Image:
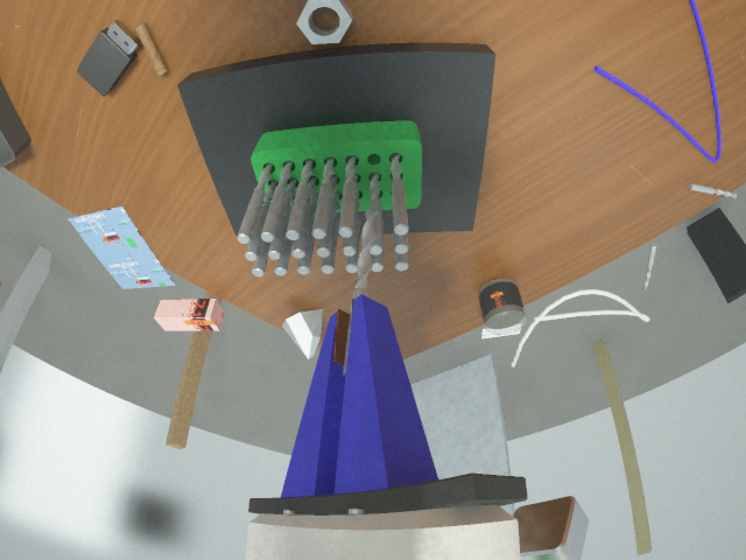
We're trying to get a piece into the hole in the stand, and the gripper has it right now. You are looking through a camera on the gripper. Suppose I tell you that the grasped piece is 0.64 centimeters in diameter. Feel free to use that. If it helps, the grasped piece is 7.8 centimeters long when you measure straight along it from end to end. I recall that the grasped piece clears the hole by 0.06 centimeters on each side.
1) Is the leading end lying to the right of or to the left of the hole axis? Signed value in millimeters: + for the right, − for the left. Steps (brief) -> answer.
Leading end at [371, 211], hole at [374, 159]
Gap along the axis ≈ 44.9 mm
Pushed straight in, it lands at [372, 159]
Its miss has a component of 1.7 px to the left
Scale that way ≈ 1.82 px/mm
Offset = 1.7 / 1.82 = 0.9 mm
=> -0.9
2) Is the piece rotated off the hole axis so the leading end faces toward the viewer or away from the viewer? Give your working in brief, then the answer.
If it were straight, the piece would be seen about 40° from end-on
It's seen about 46° from end-on
Its rear end leans 46 - 40 = 6° away from the viewer, so its leading end points toward the viewer
=> Toward
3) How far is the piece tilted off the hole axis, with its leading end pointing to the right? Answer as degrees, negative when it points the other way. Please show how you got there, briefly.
Leading end at [371, 211]
30 mm back along its center line: [365, 264]
If it were straight, that would be at [371, 260]
The difference has a component of 6.1 px to the left
At about 2.47 px/mm, that's 6.1 / 2.47 = 2.5 mm
Its rear end leans asin(2.5 / 30) = 5° that way, so its leading end points to the right
=> 5
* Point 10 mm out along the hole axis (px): [373, 169]
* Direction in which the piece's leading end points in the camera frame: [0.09, -0.83, 0.55]
